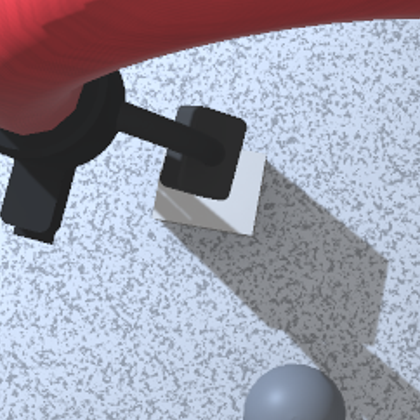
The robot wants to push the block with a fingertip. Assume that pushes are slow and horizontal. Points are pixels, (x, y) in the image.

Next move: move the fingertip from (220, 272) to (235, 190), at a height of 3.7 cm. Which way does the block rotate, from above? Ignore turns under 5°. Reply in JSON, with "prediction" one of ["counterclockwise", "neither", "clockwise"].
{"prediction": "counterclockwise"}

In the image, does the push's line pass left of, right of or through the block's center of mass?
Right of it

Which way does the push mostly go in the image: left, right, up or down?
up
